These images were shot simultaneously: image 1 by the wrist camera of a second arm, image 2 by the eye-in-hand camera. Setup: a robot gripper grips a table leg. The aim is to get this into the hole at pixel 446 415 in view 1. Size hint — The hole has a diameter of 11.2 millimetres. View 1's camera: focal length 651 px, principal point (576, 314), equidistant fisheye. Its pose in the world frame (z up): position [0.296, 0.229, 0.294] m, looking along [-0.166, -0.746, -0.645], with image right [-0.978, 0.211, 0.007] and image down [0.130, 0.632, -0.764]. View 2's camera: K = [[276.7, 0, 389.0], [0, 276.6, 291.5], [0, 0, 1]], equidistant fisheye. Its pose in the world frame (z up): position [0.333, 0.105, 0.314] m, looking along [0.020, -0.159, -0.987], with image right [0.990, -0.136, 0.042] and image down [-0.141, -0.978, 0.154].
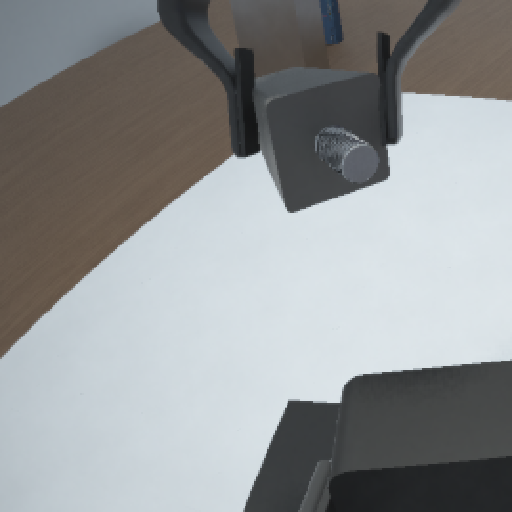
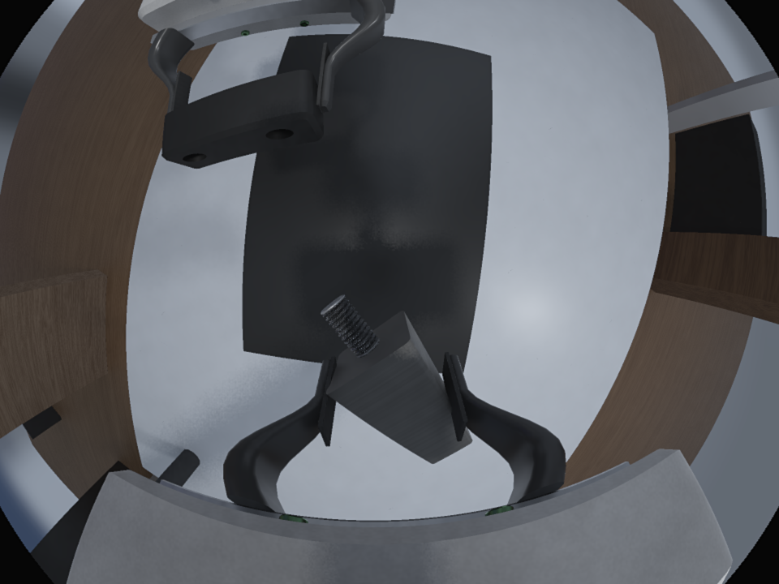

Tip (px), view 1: (360, 164)
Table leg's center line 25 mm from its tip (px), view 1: (323, 136)
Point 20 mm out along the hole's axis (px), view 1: (446, 340)
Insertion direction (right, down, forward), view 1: [0.16, 0.59, -0.79]
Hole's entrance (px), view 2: (279, 134)
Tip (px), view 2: (331, 303)
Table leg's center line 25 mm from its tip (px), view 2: (379, 361)
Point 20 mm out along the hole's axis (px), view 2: (281, 181)
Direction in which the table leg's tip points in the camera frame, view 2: [-0.59, -0.79, -0.18]
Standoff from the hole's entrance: 64.6 mm
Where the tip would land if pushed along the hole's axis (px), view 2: (316, 106)
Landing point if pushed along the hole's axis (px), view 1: (308, 338)
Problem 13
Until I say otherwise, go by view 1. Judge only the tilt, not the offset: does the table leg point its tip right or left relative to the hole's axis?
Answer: Right
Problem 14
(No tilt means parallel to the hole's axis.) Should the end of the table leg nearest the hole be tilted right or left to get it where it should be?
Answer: left
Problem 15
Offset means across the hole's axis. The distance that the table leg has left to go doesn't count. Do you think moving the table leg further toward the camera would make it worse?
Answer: Yes
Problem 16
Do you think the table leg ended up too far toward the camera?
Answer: Yes
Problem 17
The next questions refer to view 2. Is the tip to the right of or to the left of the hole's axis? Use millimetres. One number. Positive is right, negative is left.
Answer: 13.2
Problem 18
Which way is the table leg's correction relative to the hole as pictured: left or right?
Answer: Left
